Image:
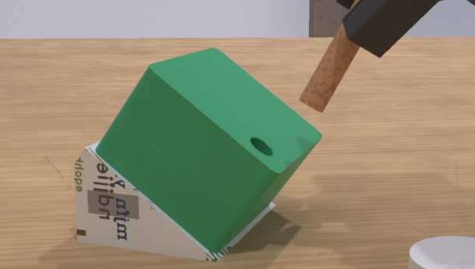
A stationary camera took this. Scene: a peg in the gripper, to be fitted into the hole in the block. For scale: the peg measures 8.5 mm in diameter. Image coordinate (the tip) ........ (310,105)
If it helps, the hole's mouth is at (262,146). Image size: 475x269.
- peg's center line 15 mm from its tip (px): (334,63)
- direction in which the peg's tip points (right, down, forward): [-0.49, 0.86, 0.13]
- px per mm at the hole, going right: 3.0
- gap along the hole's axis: 0.0236 m
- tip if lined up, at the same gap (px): (302,92)
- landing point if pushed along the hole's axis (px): (268,161)
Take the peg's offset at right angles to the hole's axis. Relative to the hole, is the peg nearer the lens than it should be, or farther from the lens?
Nearer
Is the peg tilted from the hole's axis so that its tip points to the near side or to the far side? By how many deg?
near side, 13°
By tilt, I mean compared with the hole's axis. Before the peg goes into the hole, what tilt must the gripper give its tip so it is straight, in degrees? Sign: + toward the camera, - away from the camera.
-13°
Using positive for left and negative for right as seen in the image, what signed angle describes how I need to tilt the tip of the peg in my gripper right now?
7°
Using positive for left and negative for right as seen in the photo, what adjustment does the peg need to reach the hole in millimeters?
+4.6 mm
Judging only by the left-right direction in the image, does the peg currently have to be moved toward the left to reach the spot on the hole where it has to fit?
Yes
